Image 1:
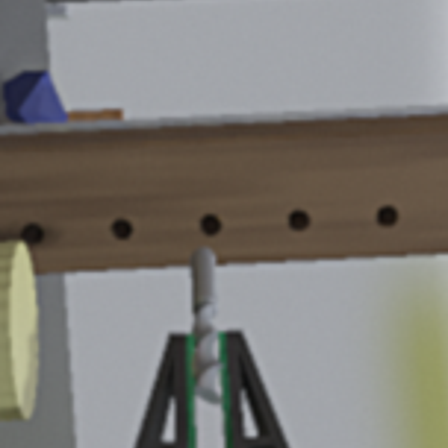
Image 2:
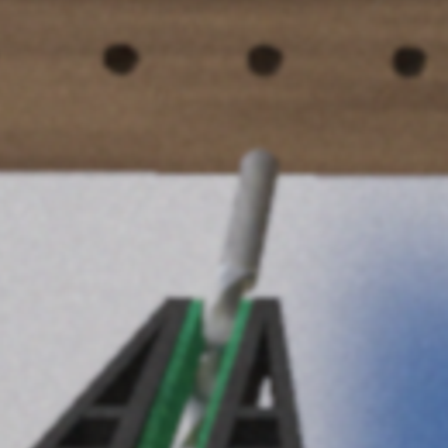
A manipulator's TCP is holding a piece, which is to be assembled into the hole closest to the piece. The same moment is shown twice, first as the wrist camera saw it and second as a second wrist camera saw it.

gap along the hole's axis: 23 mm
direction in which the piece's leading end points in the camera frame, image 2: [0.00, -0.40, 0.91]
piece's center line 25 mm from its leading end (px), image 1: (204, 312)
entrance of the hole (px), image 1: (209, 225)
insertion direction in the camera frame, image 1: [-0.02, -0.25, 0.97]
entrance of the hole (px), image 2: (265, 61)
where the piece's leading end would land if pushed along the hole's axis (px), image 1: (198, 225)
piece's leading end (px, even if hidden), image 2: (261, 165)
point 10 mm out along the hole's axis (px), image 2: (255, 103)
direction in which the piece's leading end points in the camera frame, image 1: [-0.01, -0.31, 0.95]

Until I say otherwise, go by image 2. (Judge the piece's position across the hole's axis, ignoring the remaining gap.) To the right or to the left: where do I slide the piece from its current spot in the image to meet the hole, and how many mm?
To the left, 2 mm

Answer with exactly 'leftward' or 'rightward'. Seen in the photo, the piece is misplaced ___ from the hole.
rightward

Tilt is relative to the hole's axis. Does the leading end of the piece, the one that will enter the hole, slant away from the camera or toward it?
away
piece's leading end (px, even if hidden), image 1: (202, 257)
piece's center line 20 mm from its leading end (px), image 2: (241, 260)
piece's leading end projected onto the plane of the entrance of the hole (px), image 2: (283, 62)
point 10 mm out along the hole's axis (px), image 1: (211, 238)

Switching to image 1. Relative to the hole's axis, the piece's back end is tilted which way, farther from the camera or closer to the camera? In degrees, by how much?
3.8° farther

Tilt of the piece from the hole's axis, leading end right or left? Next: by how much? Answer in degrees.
1.5° right

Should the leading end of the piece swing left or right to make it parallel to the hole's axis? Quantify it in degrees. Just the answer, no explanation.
1.5° left
